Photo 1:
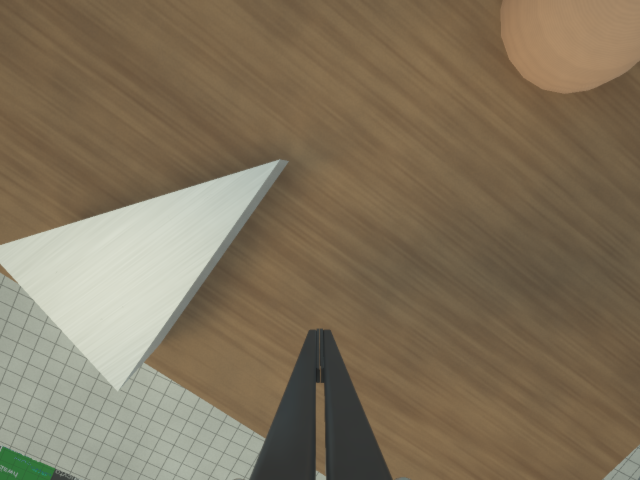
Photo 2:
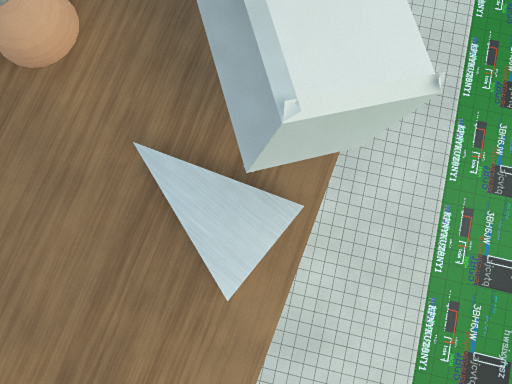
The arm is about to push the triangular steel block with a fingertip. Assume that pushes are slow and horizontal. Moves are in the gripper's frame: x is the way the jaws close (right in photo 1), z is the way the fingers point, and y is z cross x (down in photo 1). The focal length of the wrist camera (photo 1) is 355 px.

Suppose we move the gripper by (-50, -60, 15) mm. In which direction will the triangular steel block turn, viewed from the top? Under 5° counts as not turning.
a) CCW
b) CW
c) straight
a

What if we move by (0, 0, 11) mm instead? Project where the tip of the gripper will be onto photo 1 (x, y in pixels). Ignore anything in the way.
(319, 318)

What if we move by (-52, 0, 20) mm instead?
(208, 307)
